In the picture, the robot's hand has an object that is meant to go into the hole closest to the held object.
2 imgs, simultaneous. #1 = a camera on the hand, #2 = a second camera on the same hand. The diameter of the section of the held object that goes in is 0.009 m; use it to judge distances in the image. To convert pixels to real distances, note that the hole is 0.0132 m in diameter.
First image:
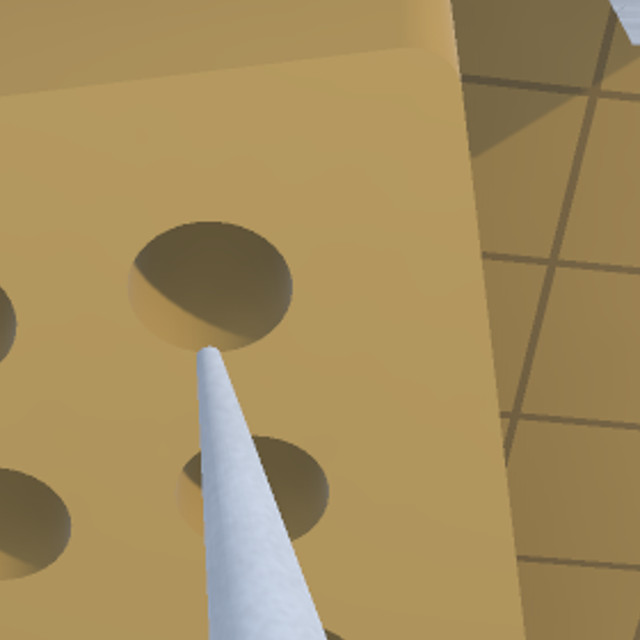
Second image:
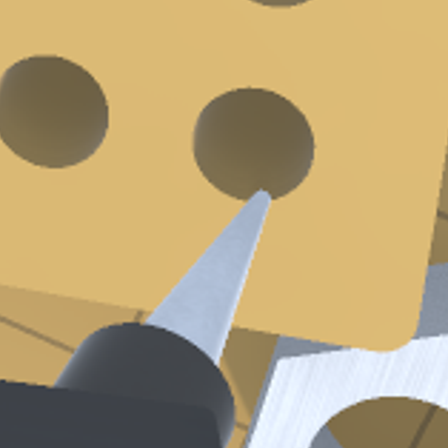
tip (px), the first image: [207, 355]
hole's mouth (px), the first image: [210, 288]
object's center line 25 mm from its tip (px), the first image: [261, 614]
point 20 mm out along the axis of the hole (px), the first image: [205, 452]
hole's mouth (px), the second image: [252, 145]
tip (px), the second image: [262, 198]
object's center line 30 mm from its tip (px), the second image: [166, 370]
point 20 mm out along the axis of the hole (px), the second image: [226, 223]
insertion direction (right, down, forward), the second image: [0.20, -0.31, 0.93]
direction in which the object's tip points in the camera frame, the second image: [0.35, -0.41, 0.84]
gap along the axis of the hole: 11.8 mm
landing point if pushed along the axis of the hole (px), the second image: [276, 153]
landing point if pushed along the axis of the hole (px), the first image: [210, 262]

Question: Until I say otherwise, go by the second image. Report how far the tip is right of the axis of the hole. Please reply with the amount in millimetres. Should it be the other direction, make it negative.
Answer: 2.6

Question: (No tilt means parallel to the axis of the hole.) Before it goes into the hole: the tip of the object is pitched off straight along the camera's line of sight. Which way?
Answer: Toward the lens

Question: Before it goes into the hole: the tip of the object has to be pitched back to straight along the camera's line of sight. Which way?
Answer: Away from the lens

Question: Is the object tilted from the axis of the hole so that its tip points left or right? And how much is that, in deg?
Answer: right, 7°

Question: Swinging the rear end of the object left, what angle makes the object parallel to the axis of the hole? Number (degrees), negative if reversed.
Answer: -7
